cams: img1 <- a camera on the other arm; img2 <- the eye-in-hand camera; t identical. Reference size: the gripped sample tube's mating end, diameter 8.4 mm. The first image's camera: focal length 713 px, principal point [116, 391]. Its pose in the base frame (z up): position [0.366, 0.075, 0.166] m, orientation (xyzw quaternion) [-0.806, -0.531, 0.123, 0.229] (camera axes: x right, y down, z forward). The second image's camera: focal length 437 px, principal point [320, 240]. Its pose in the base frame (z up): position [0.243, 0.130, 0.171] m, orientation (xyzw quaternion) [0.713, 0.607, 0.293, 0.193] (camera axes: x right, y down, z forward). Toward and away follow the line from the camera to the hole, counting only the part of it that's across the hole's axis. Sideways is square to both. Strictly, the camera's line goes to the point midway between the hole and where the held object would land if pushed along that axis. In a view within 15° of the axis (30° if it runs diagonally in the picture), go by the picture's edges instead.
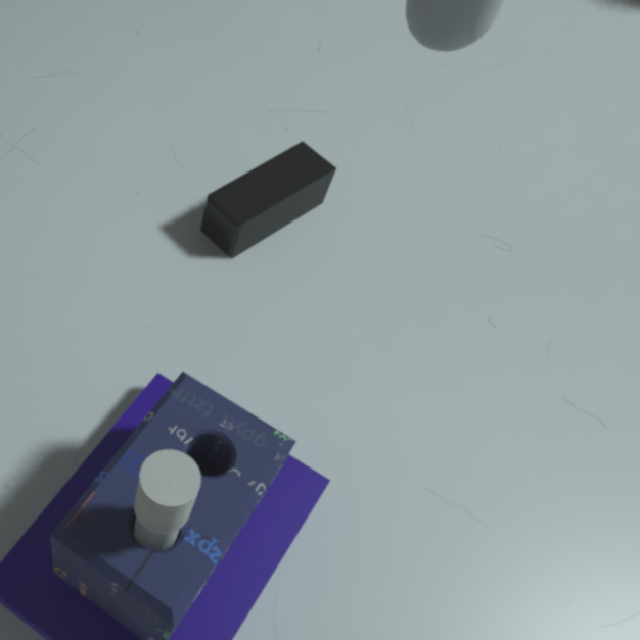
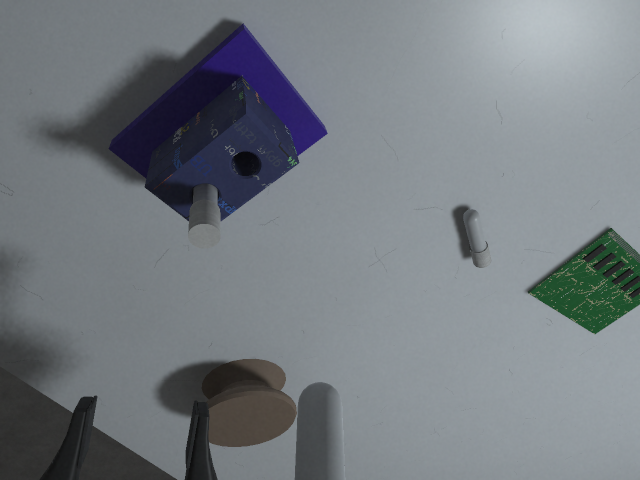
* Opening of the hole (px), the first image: [209, 453]
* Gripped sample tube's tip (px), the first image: [441, 41]
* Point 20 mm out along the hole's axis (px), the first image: [227, 405]
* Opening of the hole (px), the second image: [245, 165]
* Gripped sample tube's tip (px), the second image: [319, 385]
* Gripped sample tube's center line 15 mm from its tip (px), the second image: [319, 465]
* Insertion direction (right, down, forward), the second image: [-0.18, -0.63, 0.75]
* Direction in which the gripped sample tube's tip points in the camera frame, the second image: [0.00, -0.64, 0.77]
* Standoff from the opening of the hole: 88.5 mm
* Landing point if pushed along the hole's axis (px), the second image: [273, 161]
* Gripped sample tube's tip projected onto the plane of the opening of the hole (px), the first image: [252, 439]

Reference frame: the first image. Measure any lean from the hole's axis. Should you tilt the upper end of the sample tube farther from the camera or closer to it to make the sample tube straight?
farther

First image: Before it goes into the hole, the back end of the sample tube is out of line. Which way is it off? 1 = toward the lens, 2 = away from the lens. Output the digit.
1

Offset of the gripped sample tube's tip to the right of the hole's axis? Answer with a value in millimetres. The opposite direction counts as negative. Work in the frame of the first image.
6.9

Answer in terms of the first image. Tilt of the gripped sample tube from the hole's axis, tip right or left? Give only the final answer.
Right

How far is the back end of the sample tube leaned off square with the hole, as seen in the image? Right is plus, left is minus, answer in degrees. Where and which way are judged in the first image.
-8°

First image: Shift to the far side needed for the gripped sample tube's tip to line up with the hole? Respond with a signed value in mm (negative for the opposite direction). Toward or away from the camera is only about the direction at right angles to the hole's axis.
-6.9
